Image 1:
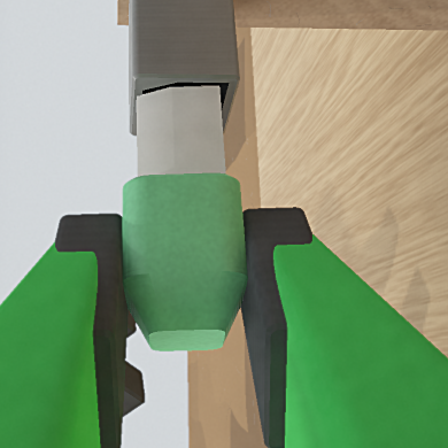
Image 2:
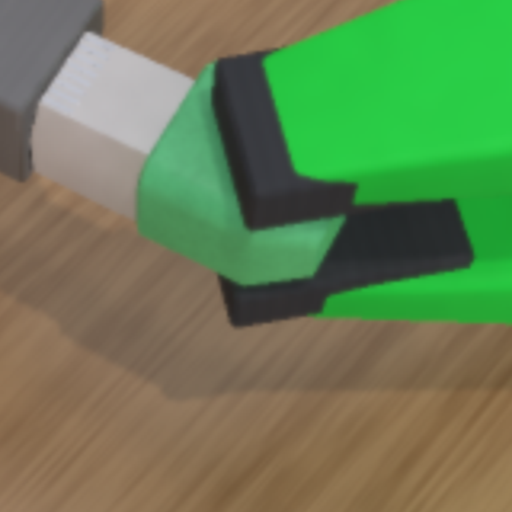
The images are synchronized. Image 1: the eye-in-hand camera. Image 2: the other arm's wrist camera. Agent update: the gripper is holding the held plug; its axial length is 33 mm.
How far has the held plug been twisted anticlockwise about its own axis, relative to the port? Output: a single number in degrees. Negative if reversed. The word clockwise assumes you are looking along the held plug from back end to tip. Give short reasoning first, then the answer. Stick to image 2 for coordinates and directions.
Across its tip, its midline runs from (29, 145) to (96, 45)
Matched to the port, that would run from (29, 142) to (96, 48)
So it's rolled about 5° anticlockwise
So: +5
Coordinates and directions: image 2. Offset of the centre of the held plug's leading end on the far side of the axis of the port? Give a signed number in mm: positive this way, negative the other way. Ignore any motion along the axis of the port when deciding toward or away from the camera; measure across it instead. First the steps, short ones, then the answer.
Image 2: tip at (63, 94), port at (64, 93)
Image 1: tip at (177, 111), port at (181, 109)
Let g be the gap along the axis, d the offset away from image 2's camera, and s the offset downward in image 2
s ≈ 0.1 mm
In image 2 it looks 0.0 mm out along the axis: 0.96 g + 0.29 d = 0.0
In image 1 it looks -0.6 mm across the axis (right is positive): 0.9 d + 0.44 s = -0.6
Solving: g = 0.2 mm, d = -0.7 mm
So: -0.7
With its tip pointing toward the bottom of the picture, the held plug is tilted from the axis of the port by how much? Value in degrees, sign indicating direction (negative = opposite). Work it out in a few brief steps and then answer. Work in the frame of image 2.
Tip at (63, 94)
30 mm back along its center line: (308, 209)
If it were straight, that would be at (308, 210)
The difference has a component of 1.0 px toward the top of the picture
At about 9.48 px/mm, that's 1.0 / 9.48 = 0.1 mm
Its back end leans asin(0.1 / 30) = 0° that way
So: 0
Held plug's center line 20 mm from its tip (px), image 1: (182, 241)
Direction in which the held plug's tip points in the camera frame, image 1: [-0.03, -0.86, 0.51]
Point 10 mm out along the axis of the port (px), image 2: (142, 130)
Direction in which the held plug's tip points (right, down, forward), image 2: [-0.85, -0.43, 0.31]
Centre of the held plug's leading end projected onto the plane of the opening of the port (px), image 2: (61, 93)
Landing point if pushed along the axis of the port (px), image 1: (177, 110)
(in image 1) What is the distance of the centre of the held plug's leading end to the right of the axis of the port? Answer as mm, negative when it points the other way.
-0.6
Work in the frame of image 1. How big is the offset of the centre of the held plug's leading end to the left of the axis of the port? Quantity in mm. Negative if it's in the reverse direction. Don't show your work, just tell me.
+0.6
